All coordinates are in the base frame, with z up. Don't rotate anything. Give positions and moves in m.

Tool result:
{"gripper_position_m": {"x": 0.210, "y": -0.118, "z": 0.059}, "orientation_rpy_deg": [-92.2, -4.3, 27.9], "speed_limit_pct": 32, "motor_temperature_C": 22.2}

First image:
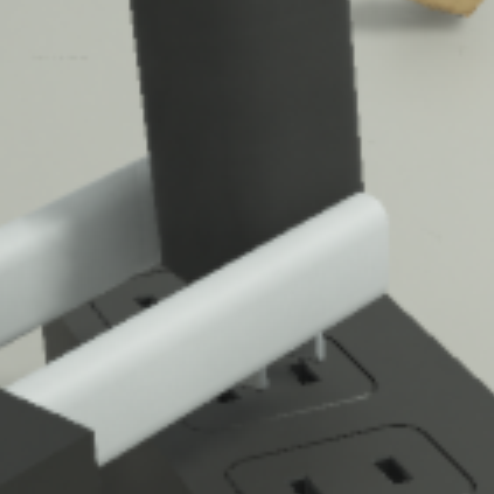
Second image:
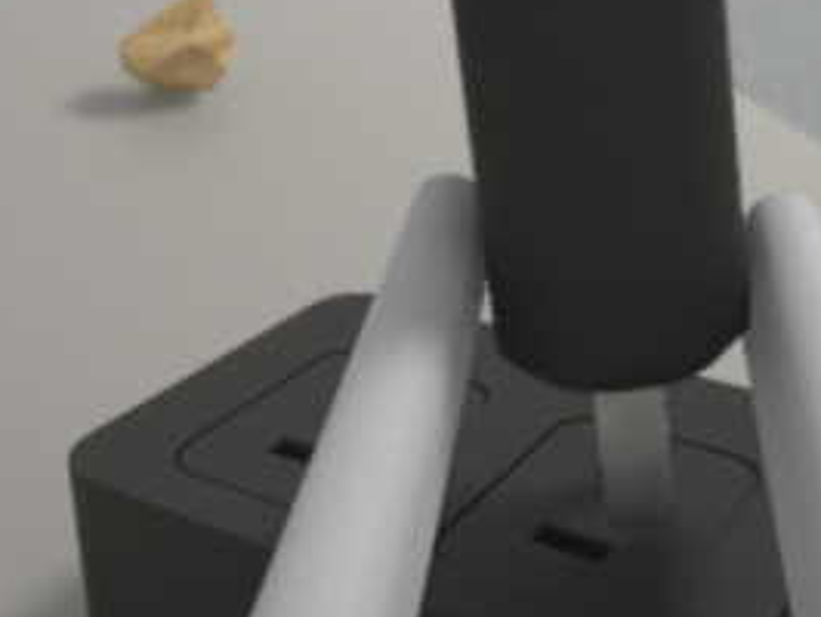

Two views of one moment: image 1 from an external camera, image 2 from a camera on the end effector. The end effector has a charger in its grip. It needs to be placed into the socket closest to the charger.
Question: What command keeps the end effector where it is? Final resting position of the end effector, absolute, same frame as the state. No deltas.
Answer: {"x": 0.210, "y": -0.118, "z": 0.059}
